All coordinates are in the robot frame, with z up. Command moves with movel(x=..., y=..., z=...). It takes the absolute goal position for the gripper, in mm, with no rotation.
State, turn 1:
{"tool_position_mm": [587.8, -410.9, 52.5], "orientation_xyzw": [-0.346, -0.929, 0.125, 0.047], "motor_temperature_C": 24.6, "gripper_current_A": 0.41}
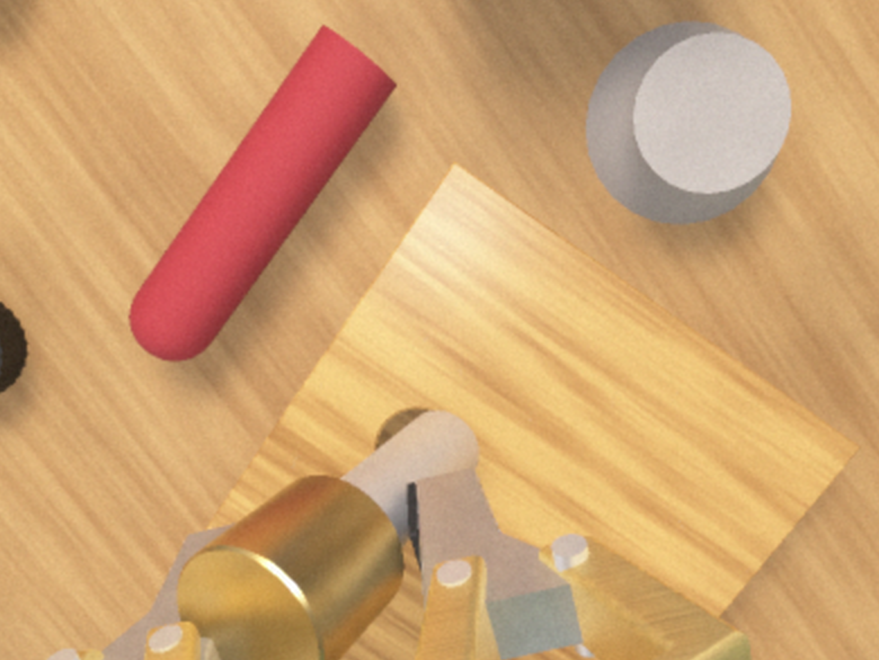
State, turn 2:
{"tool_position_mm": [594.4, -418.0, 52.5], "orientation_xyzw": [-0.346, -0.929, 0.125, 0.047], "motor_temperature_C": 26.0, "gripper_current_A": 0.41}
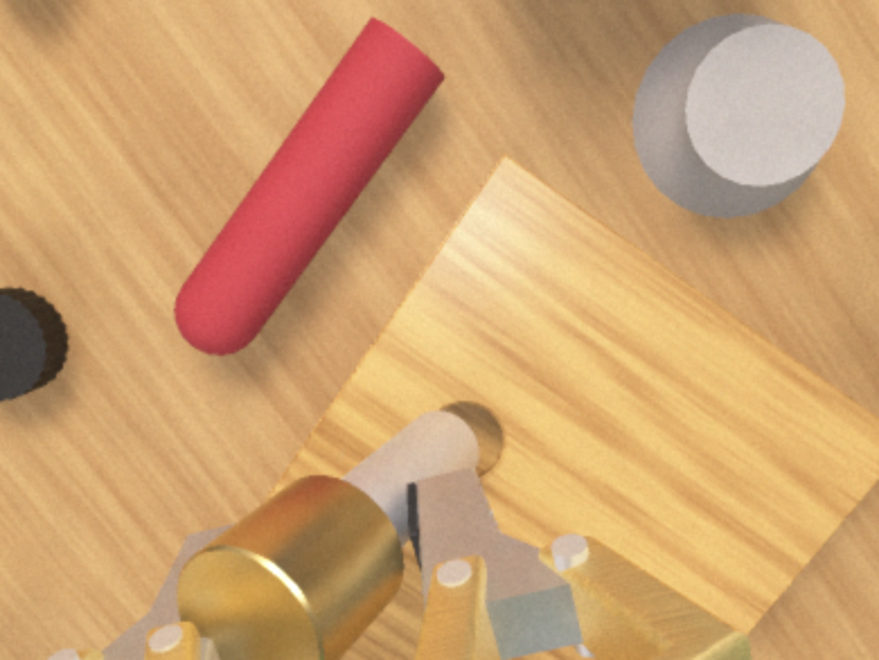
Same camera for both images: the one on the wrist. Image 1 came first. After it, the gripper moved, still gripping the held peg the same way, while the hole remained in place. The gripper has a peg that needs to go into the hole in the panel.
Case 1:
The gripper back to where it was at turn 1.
movel(x=587.8, y=-410.9, z=52.5)
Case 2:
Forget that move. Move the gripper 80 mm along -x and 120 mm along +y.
movel(x=514.4, y=-298.0, z=52.5)
